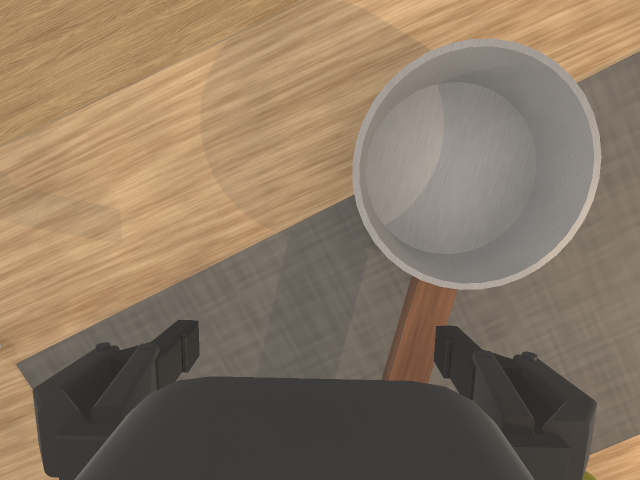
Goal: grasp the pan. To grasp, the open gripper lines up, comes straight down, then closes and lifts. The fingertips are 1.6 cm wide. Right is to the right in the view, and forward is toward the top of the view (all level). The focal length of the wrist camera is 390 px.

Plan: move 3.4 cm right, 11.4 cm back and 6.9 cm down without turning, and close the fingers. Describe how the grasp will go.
It swings in the fingers, since they grip too far from its center of mass.

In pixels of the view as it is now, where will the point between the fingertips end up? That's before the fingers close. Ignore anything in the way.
[371, 460]

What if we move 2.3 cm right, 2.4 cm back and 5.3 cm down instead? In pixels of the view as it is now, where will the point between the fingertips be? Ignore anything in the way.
[359, 340]

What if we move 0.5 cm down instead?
[316, 335]
